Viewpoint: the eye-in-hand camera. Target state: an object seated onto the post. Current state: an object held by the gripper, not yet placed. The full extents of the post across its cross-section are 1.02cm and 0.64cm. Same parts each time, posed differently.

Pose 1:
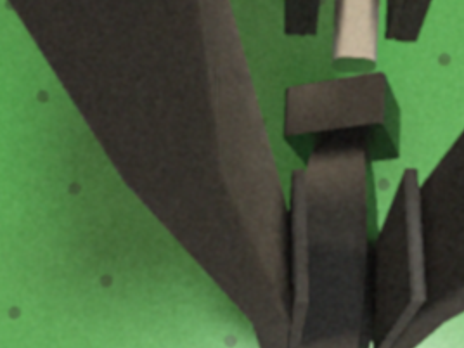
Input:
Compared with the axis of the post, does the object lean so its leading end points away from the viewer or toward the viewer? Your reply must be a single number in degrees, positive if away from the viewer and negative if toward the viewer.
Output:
-0.4
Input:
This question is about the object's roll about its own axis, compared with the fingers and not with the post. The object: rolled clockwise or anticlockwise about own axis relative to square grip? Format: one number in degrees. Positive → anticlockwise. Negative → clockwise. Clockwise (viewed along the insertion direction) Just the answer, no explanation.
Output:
+23.0
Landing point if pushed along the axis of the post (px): [346, 64]

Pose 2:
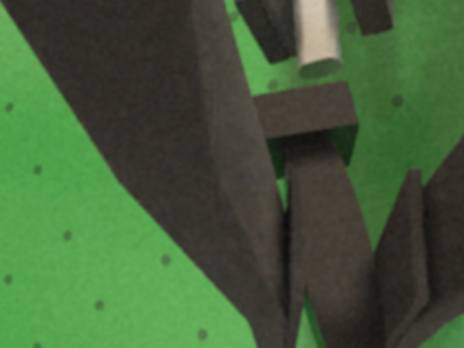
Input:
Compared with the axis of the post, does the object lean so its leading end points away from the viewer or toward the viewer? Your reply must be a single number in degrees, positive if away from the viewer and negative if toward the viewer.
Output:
+0.6
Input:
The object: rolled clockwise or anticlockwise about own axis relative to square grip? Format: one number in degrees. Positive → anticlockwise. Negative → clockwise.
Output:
-0.7
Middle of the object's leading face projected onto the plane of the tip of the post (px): [295, 77]

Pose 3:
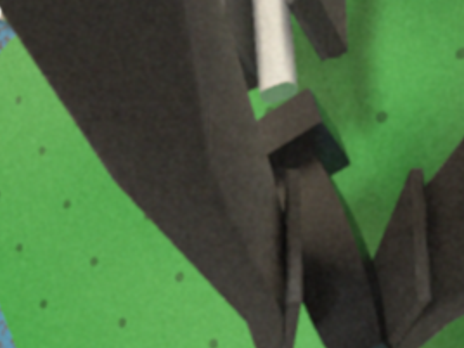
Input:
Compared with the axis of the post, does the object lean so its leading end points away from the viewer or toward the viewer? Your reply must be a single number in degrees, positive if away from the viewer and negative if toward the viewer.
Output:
+10.1
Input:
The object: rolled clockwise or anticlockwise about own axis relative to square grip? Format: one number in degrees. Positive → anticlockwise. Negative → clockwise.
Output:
+29.7
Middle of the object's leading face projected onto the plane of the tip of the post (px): [280, 78]

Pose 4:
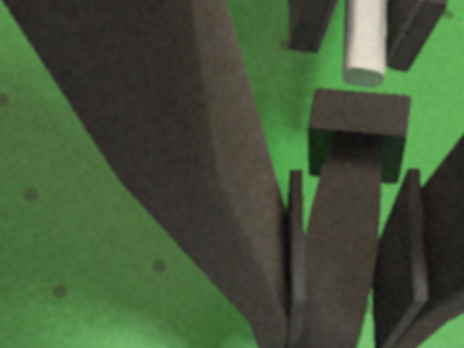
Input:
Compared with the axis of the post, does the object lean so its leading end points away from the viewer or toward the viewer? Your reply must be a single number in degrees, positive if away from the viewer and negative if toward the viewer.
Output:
+4.3
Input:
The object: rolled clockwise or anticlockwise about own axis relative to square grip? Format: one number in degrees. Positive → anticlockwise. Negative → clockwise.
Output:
+4.4
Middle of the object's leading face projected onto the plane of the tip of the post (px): [361, 85]

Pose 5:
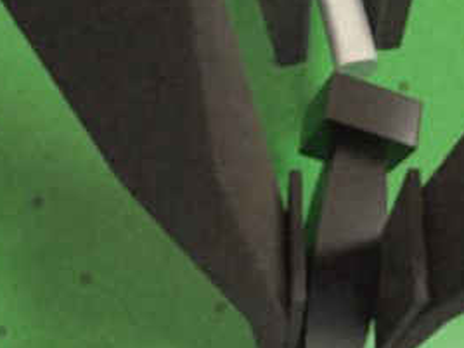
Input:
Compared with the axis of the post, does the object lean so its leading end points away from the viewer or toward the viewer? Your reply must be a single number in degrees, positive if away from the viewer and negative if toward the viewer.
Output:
0.0
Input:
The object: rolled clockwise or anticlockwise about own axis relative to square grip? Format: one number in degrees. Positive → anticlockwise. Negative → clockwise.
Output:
-18.0
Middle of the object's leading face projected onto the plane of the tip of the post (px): [351, 63]

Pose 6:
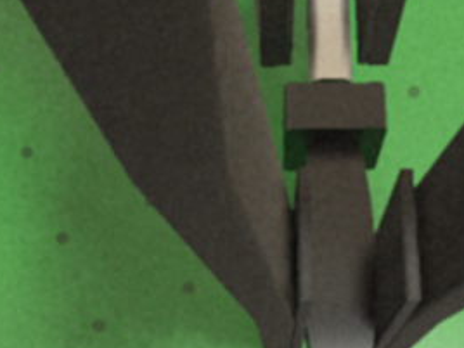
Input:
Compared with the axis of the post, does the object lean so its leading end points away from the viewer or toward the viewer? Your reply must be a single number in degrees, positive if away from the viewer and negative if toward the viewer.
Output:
0.0
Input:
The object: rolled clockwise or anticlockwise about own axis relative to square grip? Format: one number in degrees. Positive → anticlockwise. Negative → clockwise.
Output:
0.0
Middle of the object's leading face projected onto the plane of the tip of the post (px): [330, 86]
